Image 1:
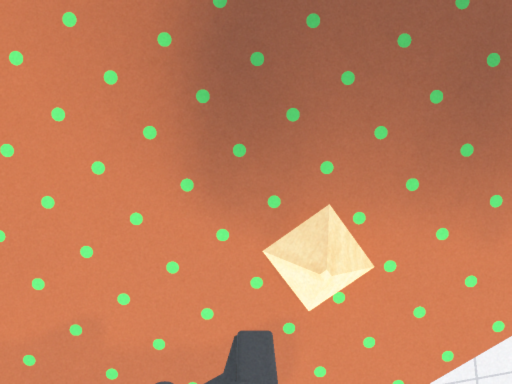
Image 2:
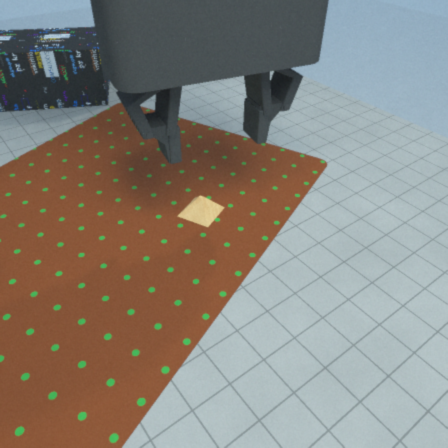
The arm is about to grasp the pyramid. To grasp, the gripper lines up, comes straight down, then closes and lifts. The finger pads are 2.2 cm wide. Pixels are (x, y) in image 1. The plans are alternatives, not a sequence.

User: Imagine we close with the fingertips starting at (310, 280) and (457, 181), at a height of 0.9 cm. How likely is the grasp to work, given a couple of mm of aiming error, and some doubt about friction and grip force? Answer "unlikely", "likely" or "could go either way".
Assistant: unlikely

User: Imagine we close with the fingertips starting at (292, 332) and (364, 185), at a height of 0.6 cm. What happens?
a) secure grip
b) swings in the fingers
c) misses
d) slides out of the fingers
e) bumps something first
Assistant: d
